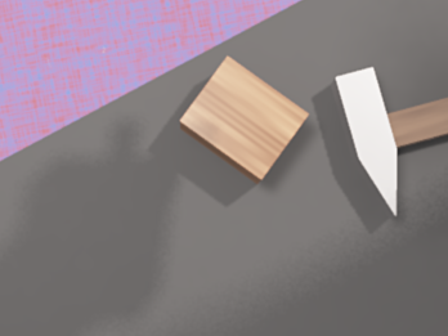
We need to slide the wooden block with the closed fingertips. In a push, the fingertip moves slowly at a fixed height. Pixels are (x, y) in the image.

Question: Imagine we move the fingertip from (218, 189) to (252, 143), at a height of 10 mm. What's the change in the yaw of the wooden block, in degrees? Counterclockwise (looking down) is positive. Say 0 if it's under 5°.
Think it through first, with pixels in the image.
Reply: In the image, it goes mostly up.
The center of mass is at (242, 121).
The push's line passes right of the center of mass.
Pushing up, right of the center of mass, turns it counterclockwise.
Answer: 34
